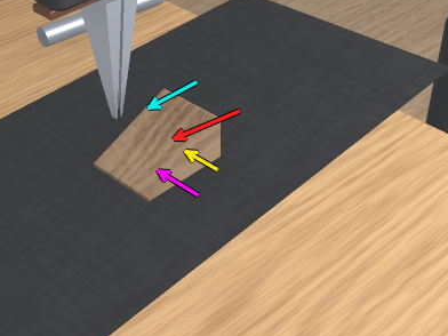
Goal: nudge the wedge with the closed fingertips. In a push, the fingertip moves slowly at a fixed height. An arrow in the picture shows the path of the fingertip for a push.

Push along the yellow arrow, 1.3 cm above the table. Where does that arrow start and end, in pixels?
From (216, 169) to (186, 151)

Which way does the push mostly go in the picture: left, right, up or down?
left

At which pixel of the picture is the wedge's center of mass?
(167, 142)

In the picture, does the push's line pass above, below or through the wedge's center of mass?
Through it

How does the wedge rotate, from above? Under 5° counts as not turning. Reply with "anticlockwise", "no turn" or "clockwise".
no turn
